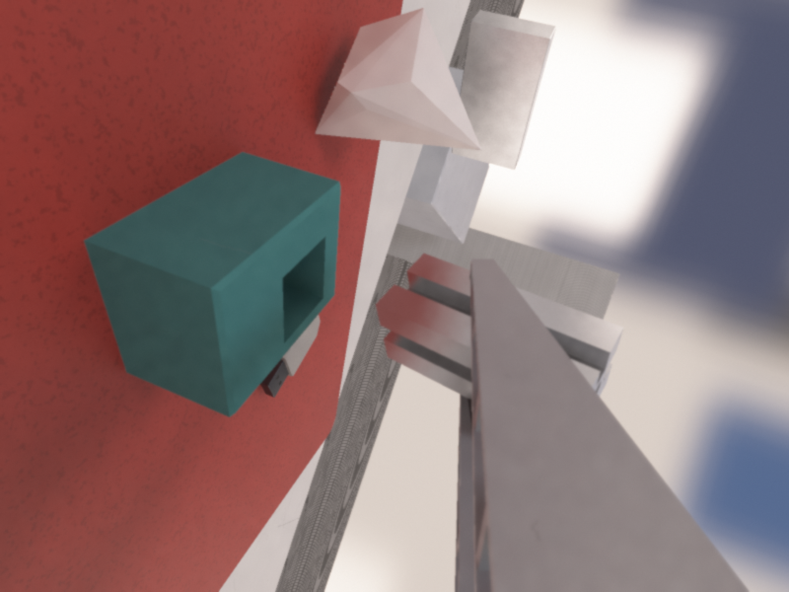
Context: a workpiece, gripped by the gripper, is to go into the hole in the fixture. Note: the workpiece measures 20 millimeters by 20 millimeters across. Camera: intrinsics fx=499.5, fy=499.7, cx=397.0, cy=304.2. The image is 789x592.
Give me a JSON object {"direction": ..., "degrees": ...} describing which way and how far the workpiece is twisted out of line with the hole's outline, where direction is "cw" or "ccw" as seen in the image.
{"direction": "ccw", "degrees": 13}

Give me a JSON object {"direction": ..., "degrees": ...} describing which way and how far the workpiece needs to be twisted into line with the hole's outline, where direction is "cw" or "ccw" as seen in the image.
{"direction": "cw", "degrees": 13}

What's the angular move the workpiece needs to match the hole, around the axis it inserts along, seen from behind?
13 degrees clockwise

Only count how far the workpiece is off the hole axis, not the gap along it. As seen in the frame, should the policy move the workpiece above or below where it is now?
Below

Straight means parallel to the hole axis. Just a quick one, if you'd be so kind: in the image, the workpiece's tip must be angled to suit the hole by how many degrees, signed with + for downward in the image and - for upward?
+4°

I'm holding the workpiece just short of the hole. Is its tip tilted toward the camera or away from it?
Away from the camera.

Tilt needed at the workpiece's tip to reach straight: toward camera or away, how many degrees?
Toward, 17°

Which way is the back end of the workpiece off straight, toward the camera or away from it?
Toward the camera, by 17°.

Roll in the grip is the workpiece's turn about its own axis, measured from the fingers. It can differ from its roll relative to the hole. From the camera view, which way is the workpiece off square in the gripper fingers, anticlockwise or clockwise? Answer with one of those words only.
anticlockwise

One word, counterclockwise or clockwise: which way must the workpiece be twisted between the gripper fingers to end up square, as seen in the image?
clockwise
